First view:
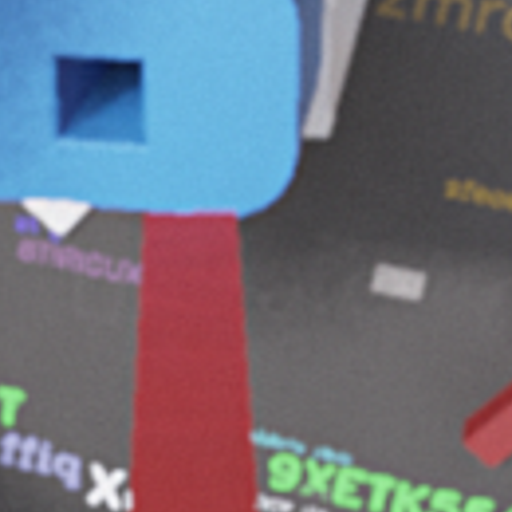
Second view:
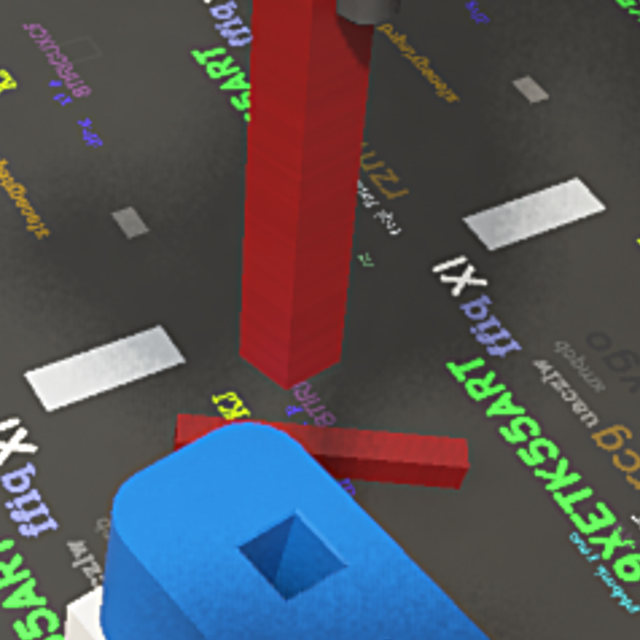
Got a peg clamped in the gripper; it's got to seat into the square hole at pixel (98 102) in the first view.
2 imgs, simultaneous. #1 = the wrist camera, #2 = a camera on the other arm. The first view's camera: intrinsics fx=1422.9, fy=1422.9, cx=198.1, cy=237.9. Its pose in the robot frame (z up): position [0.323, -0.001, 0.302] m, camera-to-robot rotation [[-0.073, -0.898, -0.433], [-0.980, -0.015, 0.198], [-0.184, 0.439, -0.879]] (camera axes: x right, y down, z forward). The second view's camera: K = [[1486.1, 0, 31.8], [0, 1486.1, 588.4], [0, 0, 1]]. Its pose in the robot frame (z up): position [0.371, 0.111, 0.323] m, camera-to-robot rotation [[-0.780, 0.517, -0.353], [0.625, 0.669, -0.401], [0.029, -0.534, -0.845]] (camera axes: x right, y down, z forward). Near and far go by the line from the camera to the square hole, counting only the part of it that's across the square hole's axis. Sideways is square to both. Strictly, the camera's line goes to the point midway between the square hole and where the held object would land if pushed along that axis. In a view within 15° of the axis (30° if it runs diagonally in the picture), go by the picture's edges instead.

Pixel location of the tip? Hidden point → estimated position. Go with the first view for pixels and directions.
(190, 252)
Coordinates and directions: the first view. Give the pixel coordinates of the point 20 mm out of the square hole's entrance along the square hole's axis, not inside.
(53, 167)
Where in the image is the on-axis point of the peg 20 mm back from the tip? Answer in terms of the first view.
(191, 349)
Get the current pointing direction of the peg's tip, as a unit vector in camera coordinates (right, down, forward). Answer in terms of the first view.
[-0.01, -0.45, 0.89]
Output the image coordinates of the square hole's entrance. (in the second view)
(291, 554)
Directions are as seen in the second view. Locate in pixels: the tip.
(289, 358)
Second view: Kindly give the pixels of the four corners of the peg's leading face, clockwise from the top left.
(239, 355), (292, 326), (340, 360), (286, 390)
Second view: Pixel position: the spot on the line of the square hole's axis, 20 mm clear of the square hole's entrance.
(318, 471)
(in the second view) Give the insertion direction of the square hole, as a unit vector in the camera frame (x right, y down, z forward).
[-0.03, 0.53, 0.85]
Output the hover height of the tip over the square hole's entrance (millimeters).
23 mm
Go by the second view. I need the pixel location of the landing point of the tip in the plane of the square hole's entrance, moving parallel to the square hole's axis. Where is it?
(262, 459)
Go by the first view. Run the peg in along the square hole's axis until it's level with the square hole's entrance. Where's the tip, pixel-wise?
(226, 167)
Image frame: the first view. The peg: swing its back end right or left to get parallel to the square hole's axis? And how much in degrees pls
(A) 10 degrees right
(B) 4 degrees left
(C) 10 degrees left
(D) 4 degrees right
C
